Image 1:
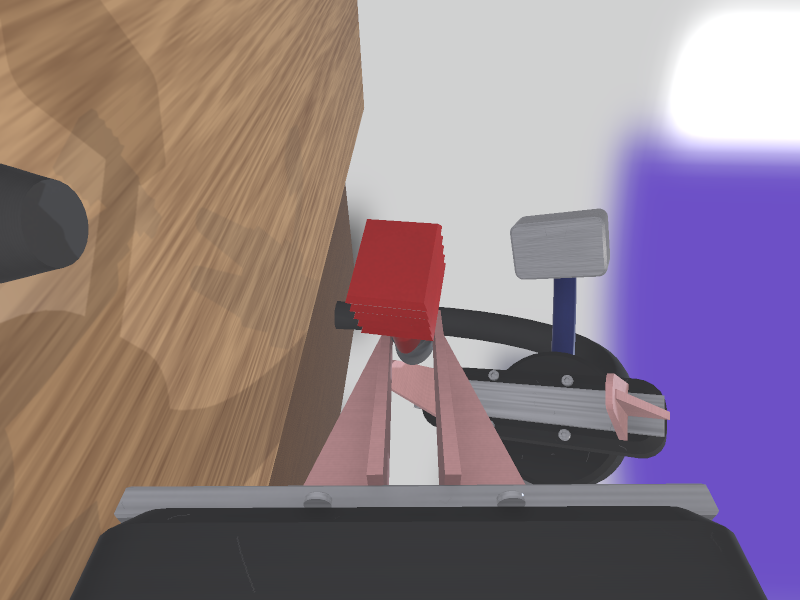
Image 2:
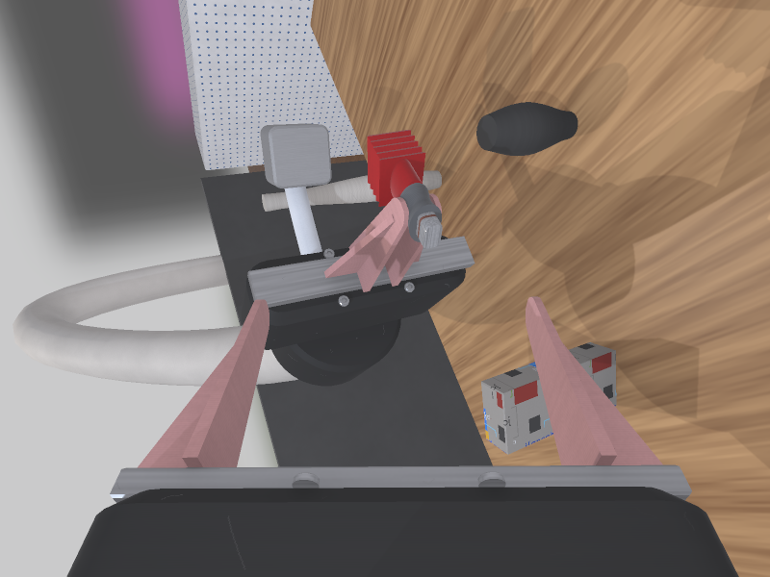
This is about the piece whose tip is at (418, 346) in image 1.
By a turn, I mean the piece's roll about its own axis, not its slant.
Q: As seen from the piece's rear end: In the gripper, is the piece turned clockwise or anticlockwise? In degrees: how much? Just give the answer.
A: 10° clockwise
